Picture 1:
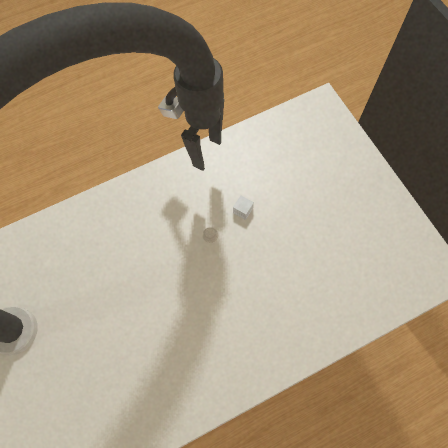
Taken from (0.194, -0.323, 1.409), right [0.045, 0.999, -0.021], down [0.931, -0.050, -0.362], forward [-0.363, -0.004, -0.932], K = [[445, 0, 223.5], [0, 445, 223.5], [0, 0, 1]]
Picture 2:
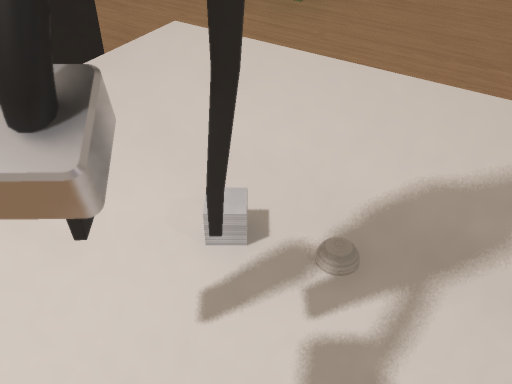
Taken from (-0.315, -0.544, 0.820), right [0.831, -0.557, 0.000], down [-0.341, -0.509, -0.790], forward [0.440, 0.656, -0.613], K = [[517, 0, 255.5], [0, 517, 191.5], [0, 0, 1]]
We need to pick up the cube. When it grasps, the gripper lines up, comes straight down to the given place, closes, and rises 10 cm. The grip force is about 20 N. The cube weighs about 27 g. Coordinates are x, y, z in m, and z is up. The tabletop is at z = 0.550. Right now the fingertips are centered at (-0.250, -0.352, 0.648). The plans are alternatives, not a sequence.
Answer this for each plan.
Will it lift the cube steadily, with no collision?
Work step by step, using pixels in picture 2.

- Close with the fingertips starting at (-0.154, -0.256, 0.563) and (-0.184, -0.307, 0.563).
Open fingertips: (222, 193) and (223, 243)
Their height above the table: 0.013 m
Way in: clear.
The fingers overlap it by 0.018 m from their tips.
Width at the pads: 0.031 m
Once gripped, the pads press on it head-on.
Weight: about 27 g
Center of mass: (226, 216), 0.003 m horizontally from the middle of where it's gripped
The pads can hold that.
Answer: Yes.

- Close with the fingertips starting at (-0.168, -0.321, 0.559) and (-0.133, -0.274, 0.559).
Open fingertips: (253, 251) and (256, 199)
Their height above the table: 0.009 m
Way in: clear.
The fingers overlap it by 0.022 m from their tips.
Width at the pads: 0.030 m
Once gripped, the pads press on it head-on.
Weight: about 27 g
Center of mass: (226, 216), 0.014 m horizontally from the middle of where it's gripped
The pads can hold that.
Answer: Yes.

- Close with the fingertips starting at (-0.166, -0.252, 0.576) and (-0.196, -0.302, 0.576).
Open fingertips: (206, 183) and (204, 233)
Their height above the table: 0.026 m
Way in: clear.
The fingers overlap it by 0.005 m from their tips.
Width at the pads: 0.031 m
Once gripped, the pads press on it head-on.
Weight: about 27 g
Center of mass: (226, 216), 0.011 m horizontally from the middle of where it's gripped
The pads can hold that.
Answer: Yes.

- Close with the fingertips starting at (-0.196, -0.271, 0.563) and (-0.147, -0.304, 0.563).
Open fingertips: (185, 222) and (263, 222)
Their height above the table: 0.013 m
Way in: clear.
The fingers overlap it by 0.018 m from their tips.
Width at the pads: 0.030 m
Once gripped, the pads press on it head-on.
Weight: about 27 g
Center of mass: (226, 216), 0.007 m horizontally from the middle of where it's gripped
The pads can hold that.
Answer: Yes.

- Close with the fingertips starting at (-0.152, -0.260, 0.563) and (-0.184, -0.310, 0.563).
Open fingertips: (228, 195) and (225, 246)
Their height above the table: 0.013 m
Way in: clear.
The fingers overlap it by 0.018 m from their tips.
Width at the pads: 0.031 m
Once gripped, the pads press on it head-on.
Weight: about 27 g
Center of mass: (226, 216), 0.000 m horizontally from the middle of where it's gripped
The pads can hold that.
Answer: Yes.

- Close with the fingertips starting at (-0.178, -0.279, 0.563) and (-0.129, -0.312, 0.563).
Open fingertips: (211, 219) and (289, 219)
Their height above the table: 0.013 m
Way in: a finger hits the cube at (203, 211).
Answer: No.
